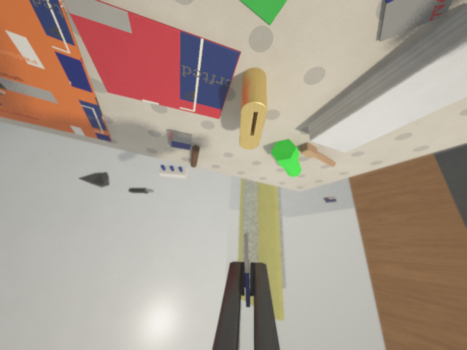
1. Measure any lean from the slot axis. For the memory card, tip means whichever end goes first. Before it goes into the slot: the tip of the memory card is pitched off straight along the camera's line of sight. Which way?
Toward the lens
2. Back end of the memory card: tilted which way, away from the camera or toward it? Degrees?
Away from the camera, 6°
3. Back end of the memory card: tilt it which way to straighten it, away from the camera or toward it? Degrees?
Toward the camera, 6°
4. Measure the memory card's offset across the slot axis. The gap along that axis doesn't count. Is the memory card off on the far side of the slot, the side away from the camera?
Yes
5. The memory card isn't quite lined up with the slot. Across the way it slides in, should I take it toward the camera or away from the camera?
toward
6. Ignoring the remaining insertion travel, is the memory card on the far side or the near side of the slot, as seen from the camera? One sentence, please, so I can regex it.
It is on the far side.
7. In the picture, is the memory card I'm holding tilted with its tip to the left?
Yes
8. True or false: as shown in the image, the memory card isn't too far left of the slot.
False
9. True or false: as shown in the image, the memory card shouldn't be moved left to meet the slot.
True
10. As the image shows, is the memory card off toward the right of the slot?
No
